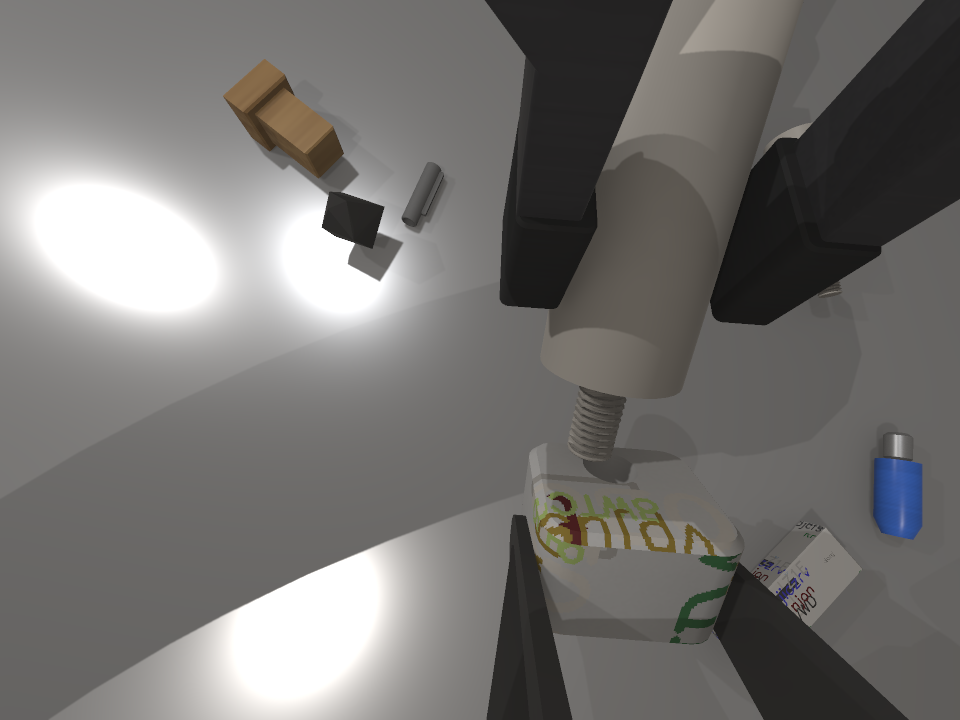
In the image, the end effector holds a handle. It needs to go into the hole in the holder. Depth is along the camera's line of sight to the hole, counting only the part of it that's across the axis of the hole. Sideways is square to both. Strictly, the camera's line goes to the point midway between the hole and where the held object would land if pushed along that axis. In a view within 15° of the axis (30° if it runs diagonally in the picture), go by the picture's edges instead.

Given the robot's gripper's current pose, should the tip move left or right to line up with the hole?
right

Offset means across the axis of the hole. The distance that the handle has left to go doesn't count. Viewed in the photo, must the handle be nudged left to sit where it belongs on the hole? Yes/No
No

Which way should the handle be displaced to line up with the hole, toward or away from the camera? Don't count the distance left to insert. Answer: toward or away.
toward

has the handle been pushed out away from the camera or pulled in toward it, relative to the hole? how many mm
pushed out away from the camera, 3 mm

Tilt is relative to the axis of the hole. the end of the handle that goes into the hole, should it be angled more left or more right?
right

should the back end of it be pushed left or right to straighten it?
left

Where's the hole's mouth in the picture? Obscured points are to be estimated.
[609, 466]

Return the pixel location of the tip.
[588, 449]

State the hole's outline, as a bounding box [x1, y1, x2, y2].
[582, 452, 637, 483]

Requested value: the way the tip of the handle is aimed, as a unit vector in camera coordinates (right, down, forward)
[-0.11, 0.93, 0.35]

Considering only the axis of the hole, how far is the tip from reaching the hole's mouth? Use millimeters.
1 mm

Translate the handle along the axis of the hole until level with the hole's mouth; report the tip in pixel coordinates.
[588, 454]

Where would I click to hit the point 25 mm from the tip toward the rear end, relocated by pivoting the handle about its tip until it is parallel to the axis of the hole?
[610, 342]

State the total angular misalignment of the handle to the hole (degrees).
2
